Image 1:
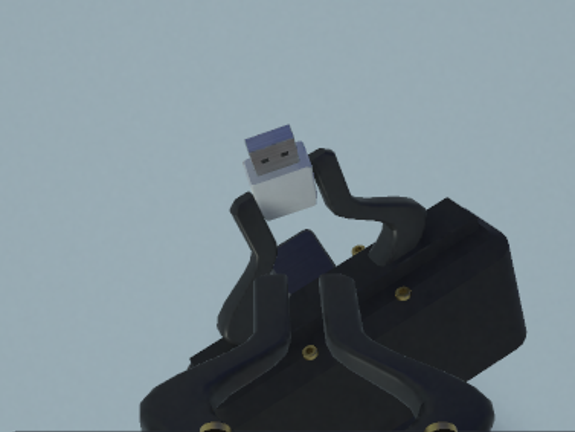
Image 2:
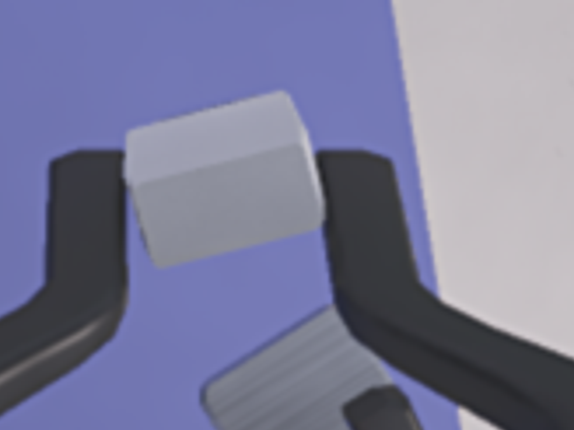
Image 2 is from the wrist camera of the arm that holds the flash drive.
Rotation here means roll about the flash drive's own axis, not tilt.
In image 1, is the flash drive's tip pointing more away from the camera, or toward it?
toward

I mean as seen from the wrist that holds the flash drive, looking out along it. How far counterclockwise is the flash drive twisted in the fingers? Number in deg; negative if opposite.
15
